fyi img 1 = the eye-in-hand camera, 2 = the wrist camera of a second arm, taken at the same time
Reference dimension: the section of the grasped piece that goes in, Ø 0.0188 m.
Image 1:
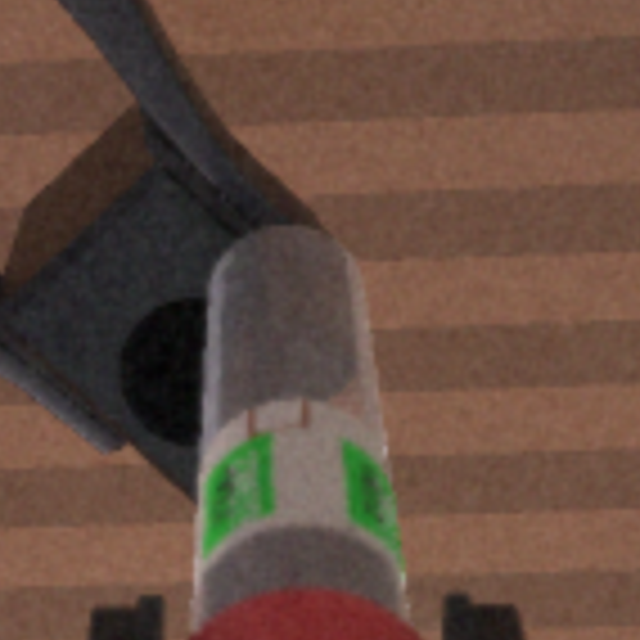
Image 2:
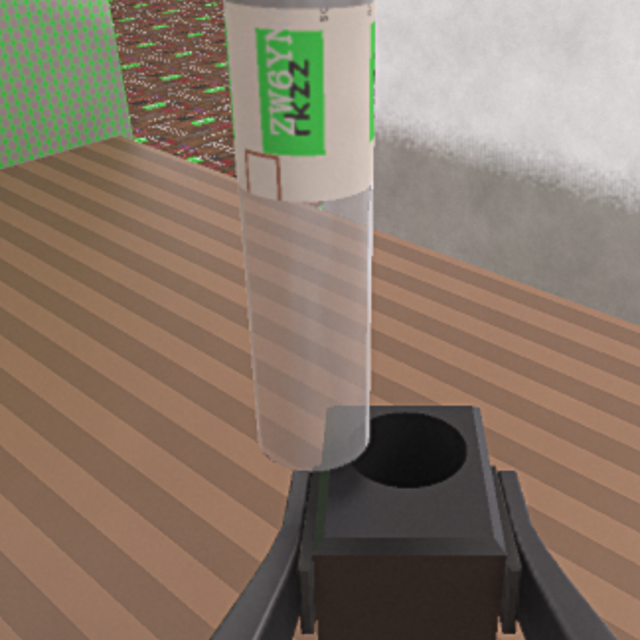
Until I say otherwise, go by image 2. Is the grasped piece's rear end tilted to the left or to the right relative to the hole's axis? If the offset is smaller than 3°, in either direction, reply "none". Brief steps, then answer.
Leading end at (314, 440)
50 mm back along its center line: (304, 150)
If it were straight, that would be at (297, 151)
The difference has a component of 7.4 px to the right
At about 7.33 px/mm, that's 7.4 / 7.33 = 1.0 mm
Its rear end leans asin(1.0 / 50) = 1° that way, so its leading end points to the left
Final answer: none

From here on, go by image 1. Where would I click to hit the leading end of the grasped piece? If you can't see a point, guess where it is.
(286, 293)

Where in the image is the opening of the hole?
(202, 374)

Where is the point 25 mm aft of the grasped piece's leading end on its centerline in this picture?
(290, 387)

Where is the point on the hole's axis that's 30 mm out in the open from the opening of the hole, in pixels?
(196, 489)

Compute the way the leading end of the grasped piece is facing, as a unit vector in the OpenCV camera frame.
[0.01, -0.45, 0.89]

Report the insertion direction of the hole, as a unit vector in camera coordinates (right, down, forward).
[0.01, -0.43, 0.90]

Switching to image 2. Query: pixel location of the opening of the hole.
(406, 447)

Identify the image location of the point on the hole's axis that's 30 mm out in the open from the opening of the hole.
(410, 295)

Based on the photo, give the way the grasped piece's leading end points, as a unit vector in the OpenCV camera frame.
[-0.02, 0.85, 0.53]

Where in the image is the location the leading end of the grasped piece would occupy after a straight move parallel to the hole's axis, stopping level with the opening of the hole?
(314, 453)

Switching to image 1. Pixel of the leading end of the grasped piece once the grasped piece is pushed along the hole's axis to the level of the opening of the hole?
(286, 284)
